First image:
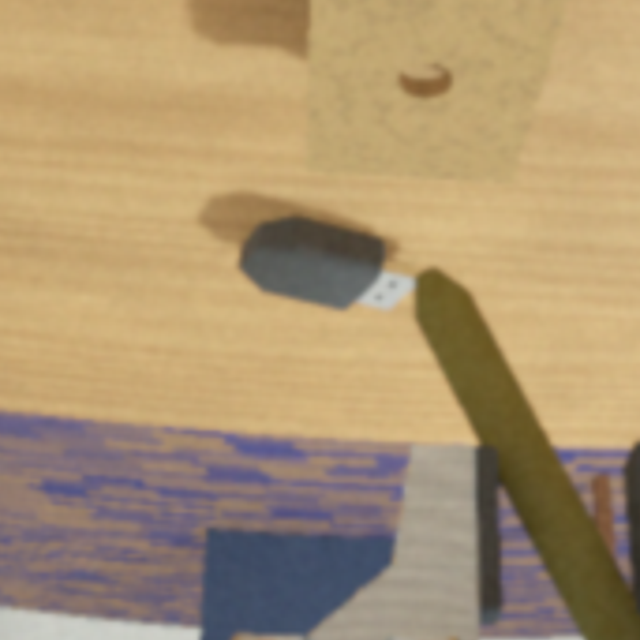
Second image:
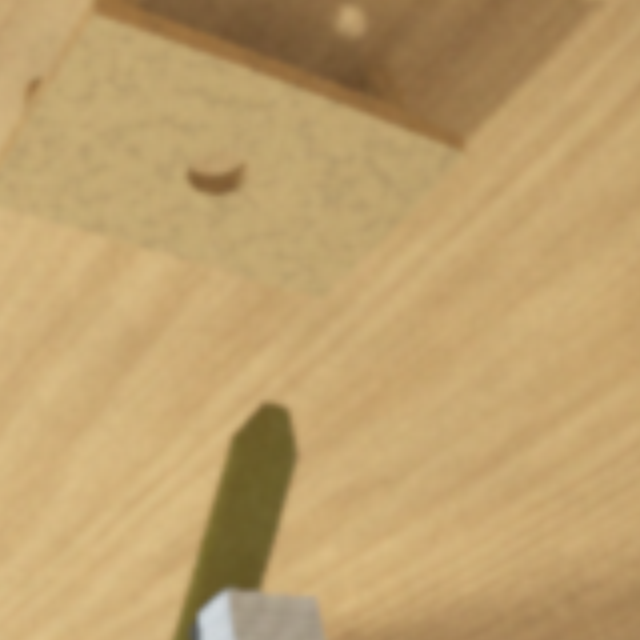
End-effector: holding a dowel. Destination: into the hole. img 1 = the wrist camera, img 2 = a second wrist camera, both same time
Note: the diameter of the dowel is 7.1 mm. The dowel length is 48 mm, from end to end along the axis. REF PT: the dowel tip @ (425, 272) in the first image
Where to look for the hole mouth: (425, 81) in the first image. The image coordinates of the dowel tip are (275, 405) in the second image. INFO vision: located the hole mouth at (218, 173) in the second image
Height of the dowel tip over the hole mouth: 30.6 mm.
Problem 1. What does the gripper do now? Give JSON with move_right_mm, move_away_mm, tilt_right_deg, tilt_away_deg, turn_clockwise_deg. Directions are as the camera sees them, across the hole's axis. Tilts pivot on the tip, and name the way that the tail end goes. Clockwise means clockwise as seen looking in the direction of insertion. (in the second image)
{"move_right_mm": -3.0, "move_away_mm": -1.6, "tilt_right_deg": 22, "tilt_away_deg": -18, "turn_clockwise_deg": 0}
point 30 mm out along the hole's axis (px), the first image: (426, 282)
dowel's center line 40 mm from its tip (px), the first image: (592, 588)
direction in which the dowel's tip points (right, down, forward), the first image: [-0.45, -0.81, 0.39]
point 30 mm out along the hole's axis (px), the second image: (245, 396)
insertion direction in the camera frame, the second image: [-0.02, -0.80, 0.60]
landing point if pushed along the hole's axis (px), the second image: (245, 179)
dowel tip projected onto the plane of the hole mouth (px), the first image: (424, 64)

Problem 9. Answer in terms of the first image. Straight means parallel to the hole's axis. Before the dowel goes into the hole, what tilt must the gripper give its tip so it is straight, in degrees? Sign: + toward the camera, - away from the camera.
-11°
